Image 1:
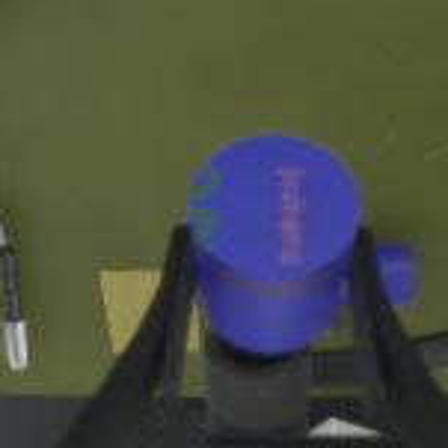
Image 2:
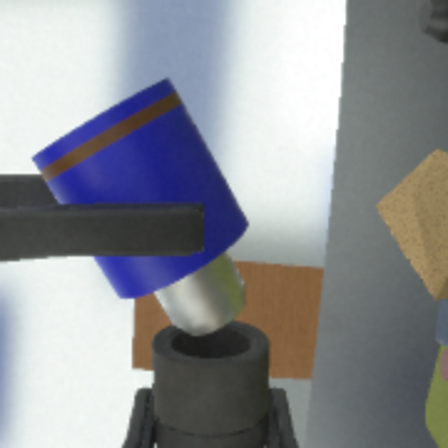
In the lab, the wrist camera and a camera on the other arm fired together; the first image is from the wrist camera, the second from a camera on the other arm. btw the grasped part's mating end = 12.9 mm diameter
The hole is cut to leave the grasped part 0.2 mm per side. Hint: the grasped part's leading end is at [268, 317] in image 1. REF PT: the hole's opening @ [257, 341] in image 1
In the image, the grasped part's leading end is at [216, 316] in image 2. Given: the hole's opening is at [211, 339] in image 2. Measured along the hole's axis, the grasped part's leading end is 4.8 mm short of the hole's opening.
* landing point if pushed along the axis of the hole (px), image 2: [216, 344]
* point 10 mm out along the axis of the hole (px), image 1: [257, 295]
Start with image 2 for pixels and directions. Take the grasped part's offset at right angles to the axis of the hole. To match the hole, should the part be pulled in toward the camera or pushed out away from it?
Pushed out
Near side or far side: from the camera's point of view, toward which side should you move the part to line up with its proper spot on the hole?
Far side
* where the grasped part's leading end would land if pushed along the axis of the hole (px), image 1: [268, 338]
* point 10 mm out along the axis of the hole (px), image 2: [211, 281]
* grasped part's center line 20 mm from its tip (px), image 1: [271, 261]
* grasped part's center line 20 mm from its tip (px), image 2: [153, 208]
